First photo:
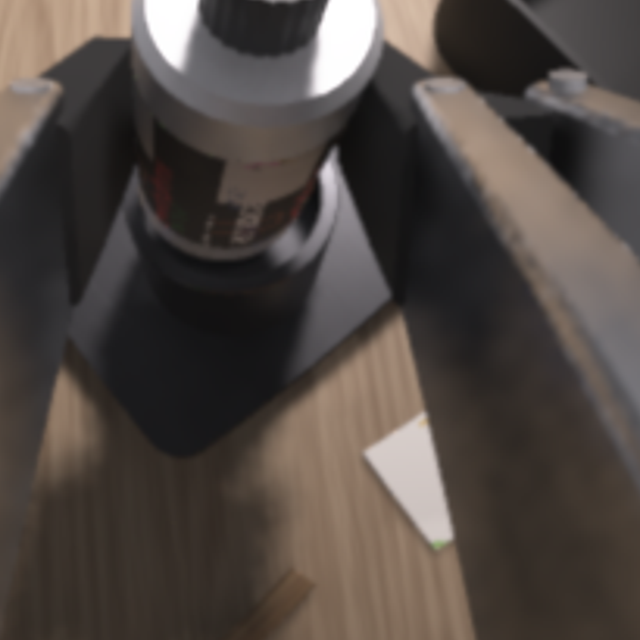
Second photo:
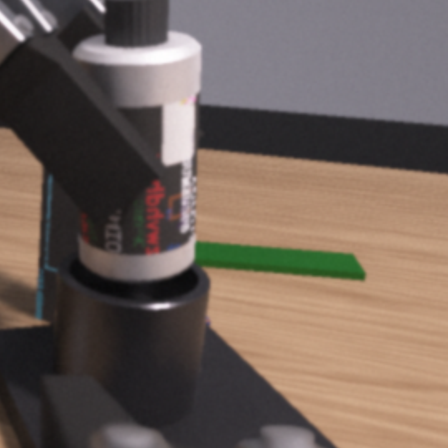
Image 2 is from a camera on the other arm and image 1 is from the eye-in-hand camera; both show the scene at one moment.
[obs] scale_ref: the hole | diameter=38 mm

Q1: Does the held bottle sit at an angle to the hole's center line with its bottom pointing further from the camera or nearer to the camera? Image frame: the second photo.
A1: further
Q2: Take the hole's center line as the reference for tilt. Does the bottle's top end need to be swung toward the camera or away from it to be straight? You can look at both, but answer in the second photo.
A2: The top end needs to be swung away from the camera.
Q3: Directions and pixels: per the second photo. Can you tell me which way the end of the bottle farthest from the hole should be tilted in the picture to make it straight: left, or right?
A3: Right
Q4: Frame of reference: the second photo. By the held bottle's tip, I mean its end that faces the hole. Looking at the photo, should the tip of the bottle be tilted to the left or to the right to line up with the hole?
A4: To the left.
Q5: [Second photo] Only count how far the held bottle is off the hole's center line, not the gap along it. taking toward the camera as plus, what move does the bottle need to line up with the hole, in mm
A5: +1.9 mm
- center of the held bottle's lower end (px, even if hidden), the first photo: [220, 184]
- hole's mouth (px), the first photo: [230, 191]
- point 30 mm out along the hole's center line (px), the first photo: [229, 120]
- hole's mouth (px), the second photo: [133, 272]
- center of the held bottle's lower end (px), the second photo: [136, 259]
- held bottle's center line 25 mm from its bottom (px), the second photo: [136, 180]
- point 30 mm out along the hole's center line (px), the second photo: [142, 175]
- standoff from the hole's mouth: 3.6 mm
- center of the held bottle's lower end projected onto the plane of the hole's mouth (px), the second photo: [135, 270]
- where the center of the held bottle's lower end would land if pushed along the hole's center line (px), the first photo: [221, 191]
